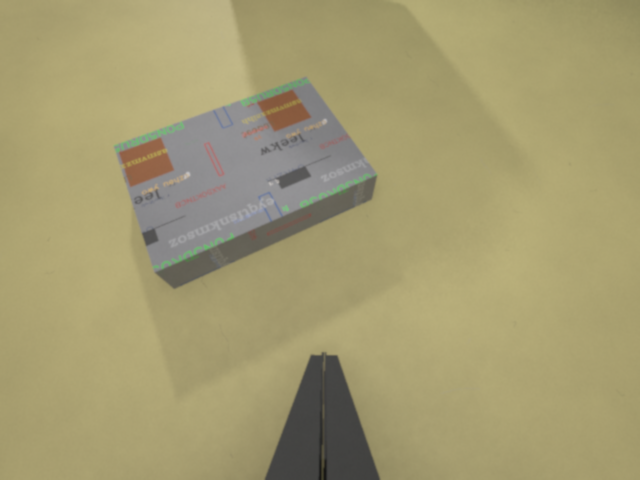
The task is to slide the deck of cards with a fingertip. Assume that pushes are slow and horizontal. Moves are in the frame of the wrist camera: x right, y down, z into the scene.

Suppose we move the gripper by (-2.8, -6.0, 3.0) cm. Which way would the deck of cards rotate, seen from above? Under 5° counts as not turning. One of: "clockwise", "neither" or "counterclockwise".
neither

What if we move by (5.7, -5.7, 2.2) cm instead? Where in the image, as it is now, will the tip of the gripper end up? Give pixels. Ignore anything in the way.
(468, 202)
